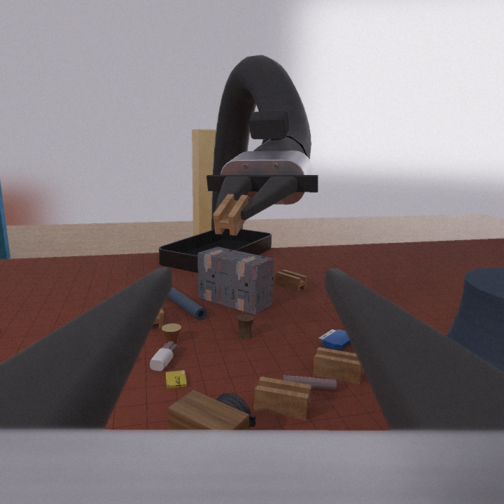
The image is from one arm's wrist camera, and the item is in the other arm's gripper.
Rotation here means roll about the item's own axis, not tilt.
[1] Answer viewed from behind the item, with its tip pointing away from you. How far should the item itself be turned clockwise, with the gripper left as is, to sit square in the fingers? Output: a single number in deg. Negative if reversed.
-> +3

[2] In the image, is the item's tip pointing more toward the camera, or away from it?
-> toward

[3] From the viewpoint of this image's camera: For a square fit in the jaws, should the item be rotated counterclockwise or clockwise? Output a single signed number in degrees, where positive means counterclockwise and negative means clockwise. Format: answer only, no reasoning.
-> +3
